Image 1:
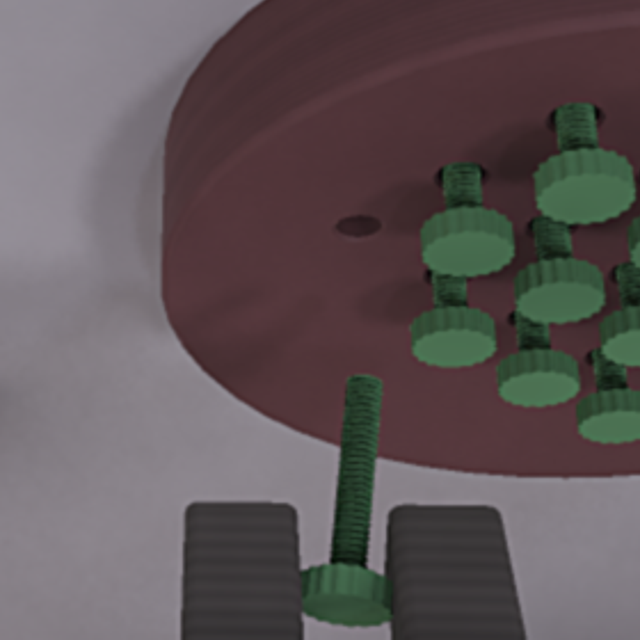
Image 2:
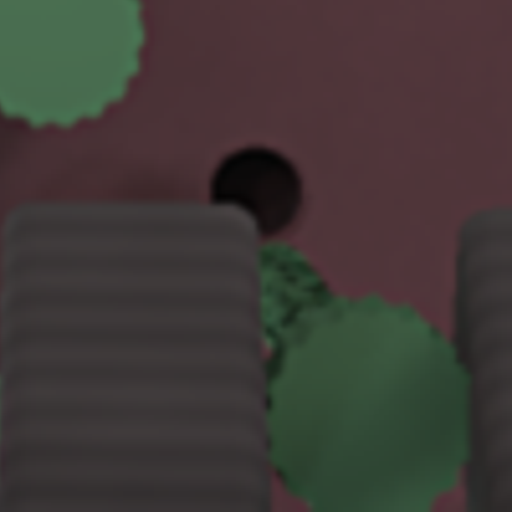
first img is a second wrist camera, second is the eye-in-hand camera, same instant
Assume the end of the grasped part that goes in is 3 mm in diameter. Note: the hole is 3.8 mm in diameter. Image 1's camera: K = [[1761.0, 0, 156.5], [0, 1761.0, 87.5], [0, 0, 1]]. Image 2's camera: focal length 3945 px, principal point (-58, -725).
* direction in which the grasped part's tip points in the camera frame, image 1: [0.15, -0.81, 0.57]
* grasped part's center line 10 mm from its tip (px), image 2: (322, 350)
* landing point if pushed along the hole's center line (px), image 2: (258, 196)
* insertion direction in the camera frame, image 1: [0.03, -0.82, 0.58]
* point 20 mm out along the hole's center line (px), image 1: (368, 449)
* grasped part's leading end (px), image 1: (364, 382)
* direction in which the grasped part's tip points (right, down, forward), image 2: [-0.09, 0.01, 1.00]
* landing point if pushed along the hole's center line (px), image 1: (358, 228)
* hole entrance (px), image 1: (358, 229)
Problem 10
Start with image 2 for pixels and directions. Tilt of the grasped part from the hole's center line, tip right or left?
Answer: left
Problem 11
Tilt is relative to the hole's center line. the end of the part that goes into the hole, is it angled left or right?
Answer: left
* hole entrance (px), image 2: (256, 194)
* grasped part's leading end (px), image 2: (274, 281)
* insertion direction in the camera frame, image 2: [0.04, 0.01, 1.00]
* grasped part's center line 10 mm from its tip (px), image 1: (354, 499)
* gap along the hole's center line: 14 mm
